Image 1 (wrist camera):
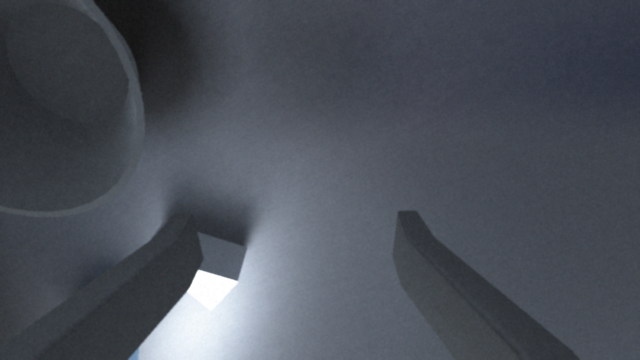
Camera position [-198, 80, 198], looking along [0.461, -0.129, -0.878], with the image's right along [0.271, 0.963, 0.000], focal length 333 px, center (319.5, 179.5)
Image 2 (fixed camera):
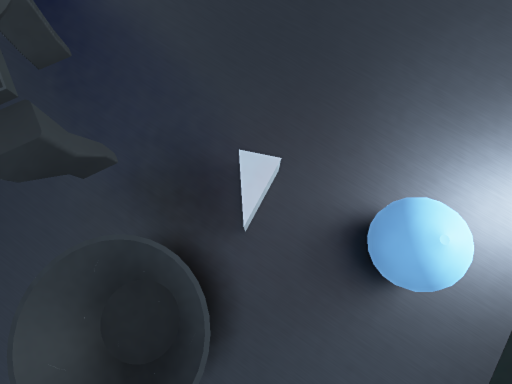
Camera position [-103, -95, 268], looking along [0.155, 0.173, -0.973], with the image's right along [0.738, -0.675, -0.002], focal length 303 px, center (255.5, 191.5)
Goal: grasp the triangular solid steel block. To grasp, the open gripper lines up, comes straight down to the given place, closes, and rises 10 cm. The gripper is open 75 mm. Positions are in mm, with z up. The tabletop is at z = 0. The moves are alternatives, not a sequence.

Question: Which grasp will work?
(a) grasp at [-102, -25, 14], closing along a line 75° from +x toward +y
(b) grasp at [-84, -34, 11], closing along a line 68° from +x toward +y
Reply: (b)

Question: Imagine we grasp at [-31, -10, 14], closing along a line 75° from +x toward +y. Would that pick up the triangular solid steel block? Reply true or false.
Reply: false

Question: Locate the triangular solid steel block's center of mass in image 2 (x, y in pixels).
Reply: [254, 182]

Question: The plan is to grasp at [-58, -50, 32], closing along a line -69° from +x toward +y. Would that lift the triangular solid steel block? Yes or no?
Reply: Yes

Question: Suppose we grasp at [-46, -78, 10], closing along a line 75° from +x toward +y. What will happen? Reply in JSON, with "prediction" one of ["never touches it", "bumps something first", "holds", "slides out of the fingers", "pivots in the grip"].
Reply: {"prediction": "bumps something first"}

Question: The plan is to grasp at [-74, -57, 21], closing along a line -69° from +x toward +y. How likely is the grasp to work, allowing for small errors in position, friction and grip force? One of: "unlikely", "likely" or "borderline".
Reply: likely
